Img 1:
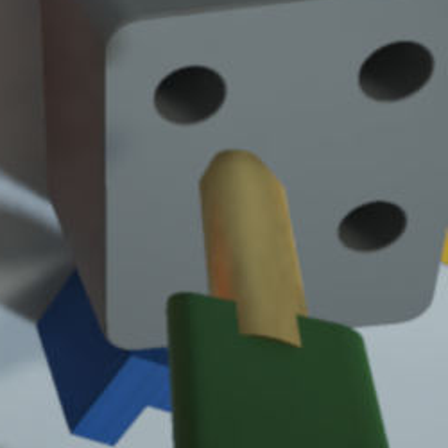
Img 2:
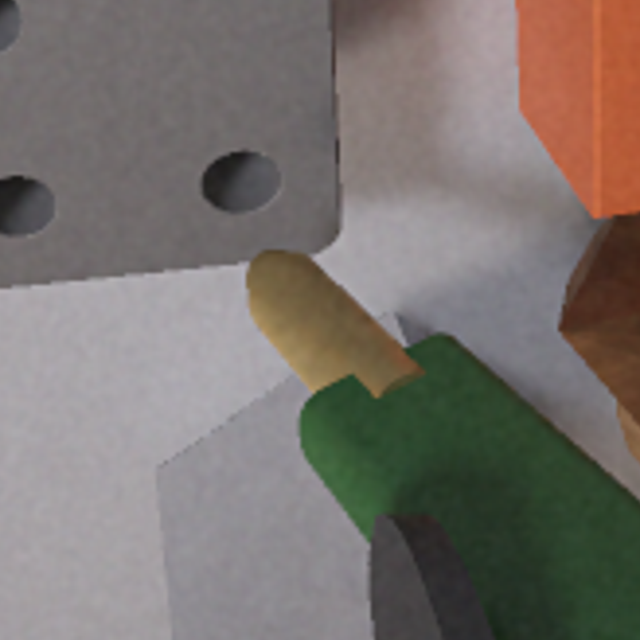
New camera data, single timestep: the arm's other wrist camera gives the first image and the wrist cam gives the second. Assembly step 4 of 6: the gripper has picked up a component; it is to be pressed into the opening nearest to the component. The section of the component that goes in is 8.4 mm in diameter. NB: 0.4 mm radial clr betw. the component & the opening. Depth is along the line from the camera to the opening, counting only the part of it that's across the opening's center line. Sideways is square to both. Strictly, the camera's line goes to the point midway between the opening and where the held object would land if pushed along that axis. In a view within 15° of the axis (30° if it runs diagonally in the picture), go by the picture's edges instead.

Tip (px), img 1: (237, 162)
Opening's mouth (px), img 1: (189, 96)
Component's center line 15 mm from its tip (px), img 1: (255, 293)
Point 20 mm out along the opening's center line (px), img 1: (281, 215)
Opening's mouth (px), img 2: (241, 183)
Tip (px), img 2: (267, 273)
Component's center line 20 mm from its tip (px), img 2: (399, 415)
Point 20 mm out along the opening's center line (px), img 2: (284, 350)
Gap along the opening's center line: 11.9 mm
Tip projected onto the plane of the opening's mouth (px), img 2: (243, 182)
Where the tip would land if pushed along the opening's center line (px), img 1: (187, 97)
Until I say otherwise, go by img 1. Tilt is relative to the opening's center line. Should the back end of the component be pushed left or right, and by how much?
Right, 25°
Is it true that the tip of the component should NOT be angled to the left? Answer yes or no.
no
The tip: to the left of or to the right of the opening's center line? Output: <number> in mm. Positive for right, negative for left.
-0.3
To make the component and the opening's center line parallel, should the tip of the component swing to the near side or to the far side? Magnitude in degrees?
2° to the far side
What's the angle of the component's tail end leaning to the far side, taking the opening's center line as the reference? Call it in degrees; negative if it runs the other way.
2
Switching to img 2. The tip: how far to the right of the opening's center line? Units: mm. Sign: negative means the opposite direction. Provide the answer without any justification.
0.3
